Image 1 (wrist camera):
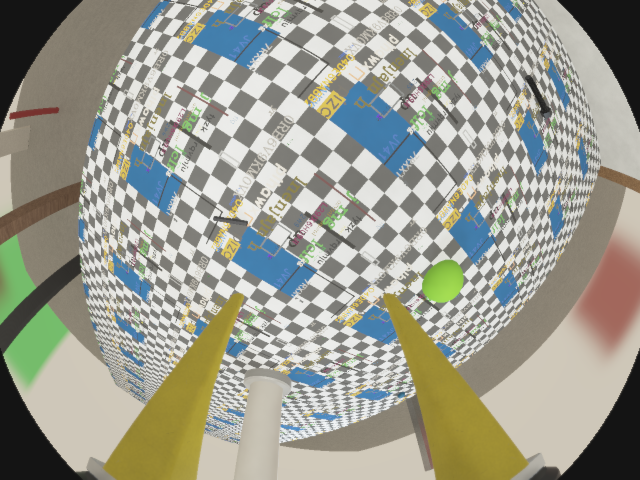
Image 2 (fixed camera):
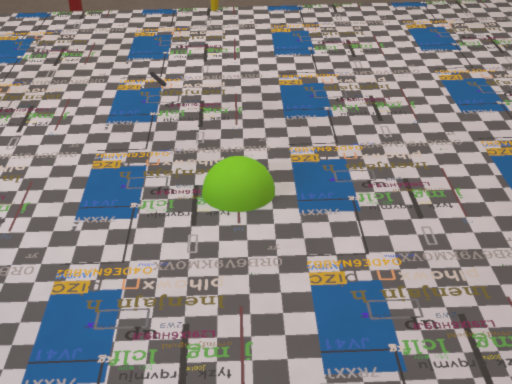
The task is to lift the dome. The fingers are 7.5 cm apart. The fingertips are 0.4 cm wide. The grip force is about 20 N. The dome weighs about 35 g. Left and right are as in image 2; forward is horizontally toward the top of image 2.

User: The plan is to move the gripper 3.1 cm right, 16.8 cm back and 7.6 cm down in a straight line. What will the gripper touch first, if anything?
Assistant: Nothing
